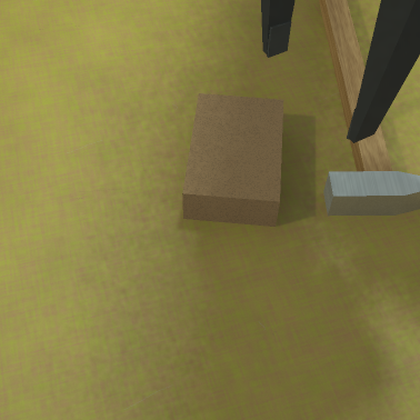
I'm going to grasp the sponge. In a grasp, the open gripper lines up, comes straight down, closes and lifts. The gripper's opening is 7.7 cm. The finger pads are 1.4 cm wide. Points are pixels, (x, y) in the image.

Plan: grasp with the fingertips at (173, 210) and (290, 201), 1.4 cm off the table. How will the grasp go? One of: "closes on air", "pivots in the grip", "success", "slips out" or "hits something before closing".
success
